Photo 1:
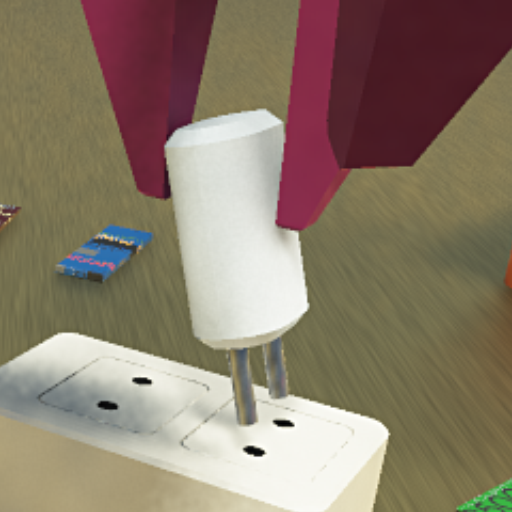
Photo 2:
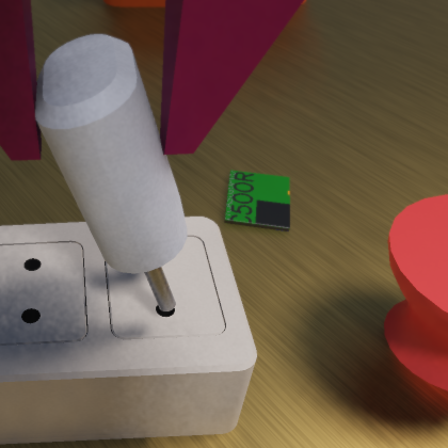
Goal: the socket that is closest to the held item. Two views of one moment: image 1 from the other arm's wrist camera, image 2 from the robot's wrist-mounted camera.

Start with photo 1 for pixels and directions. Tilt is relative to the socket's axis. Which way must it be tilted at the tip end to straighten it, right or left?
left
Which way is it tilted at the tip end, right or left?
right
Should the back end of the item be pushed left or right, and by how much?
Right, 17°
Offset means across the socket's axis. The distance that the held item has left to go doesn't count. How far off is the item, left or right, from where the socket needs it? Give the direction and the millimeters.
2 mm left
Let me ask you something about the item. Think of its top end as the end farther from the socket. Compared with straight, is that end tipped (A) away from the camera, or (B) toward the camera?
A
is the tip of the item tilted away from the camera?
no
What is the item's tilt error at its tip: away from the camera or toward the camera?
The tip is off by 6° toward the camera.
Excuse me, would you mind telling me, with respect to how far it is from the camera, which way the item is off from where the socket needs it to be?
Too near the camera
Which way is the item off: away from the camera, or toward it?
toward
